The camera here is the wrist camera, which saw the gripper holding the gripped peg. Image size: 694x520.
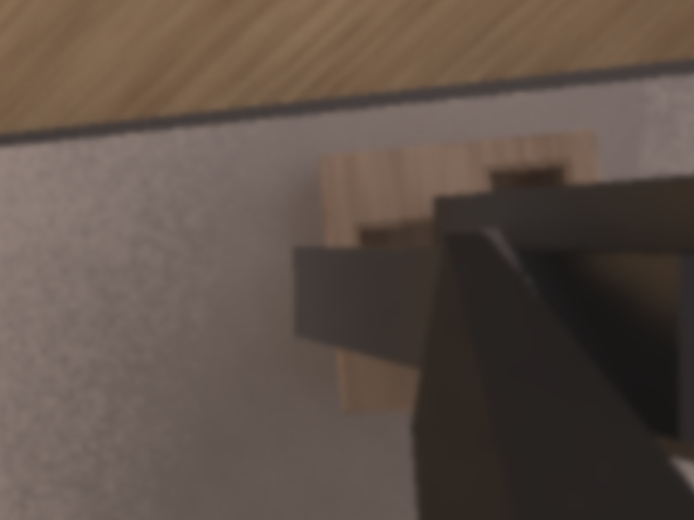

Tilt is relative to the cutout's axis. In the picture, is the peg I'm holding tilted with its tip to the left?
Yes

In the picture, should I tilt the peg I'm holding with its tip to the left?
No

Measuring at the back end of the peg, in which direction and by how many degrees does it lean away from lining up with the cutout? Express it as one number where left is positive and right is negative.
-18°

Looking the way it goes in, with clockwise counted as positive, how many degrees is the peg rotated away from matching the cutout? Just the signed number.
+5

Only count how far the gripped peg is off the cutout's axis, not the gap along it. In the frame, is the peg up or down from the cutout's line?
It's down from the line in the frame.

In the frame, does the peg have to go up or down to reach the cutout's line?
It has to go up in the frame.

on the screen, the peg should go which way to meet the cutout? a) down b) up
b

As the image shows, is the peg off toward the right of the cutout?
No
